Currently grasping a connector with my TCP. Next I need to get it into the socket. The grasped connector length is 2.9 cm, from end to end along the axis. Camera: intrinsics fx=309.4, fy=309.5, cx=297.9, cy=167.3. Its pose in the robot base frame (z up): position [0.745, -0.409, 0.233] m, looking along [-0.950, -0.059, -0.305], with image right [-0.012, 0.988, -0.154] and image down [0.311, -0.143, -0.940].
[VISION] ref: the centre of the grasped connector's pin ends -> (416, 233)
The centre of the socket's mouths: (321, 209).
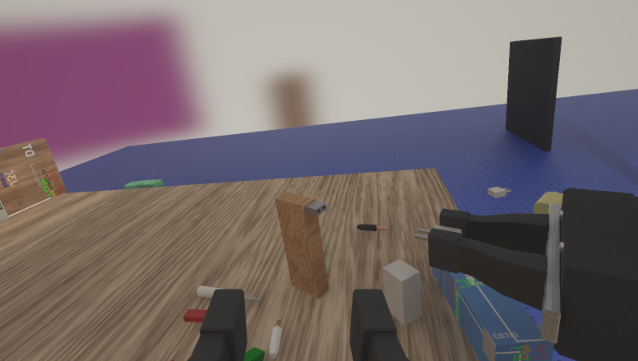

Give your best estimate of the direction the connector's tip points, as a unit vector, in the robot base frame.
[-0.60, -0.80, 0.00]
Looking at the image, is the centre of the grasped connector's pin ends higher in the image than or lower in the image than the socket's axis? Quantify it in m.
0.0003 m higher
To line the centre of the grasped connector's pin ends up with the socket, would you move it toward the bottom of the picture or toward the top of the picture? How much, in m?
0.0003 m down
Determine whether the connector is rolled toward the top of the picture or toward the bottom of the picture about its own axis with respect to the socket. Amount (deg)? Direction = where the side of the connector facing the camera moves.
Can't tell exactly from this view: probably between 9° up and 24° down. I'd look again from closer, or from another side.
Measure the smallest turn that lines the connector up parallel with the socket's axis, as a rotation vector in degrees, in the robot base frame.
[0, 0, -5]
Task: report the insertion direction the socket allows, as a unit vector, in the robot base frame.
[-0.67, -0.74, 0.00]
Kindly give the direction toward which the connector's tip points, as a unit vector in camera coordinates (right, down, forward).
[-0.78, -0.08, 0.62]
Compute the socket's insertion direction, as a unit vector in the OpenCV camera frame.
[-0.72, -0.10, 0.68]
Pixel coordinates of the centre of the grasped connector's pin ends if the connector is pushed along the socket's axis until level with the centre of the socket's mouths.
(322, 209)
